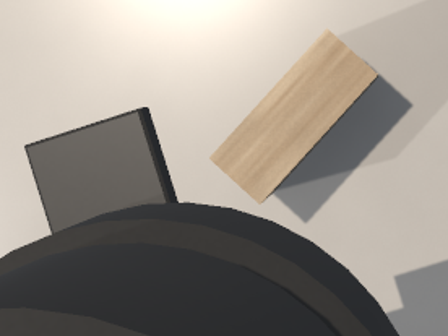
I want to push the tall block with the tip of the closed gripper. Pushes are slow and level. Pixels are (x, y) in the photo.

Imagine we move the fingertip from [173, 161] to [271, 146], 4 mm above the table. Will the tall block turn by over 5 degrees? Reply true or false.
true
